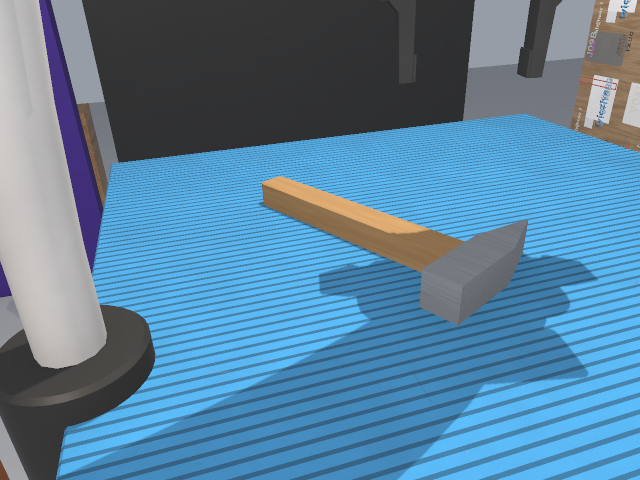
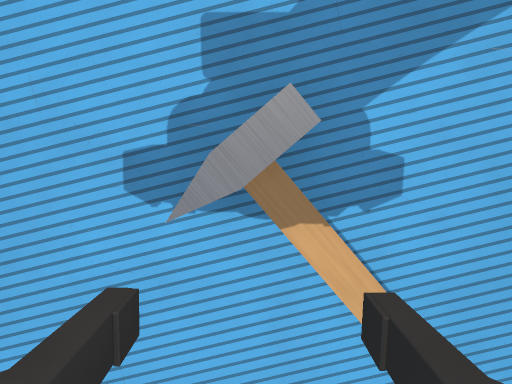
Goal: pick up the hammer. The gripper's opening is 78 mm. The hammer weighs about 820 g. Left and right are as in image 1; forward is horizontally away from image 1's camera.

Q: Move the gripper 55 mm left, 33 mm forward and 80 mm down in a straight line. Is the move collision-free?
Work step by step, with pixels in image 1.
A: Path of the gripper's tip: (467, 78) to (382, 171)
Height above the table: 141 mm to 61 mm
Nothing is in the way.
Answer: Yes
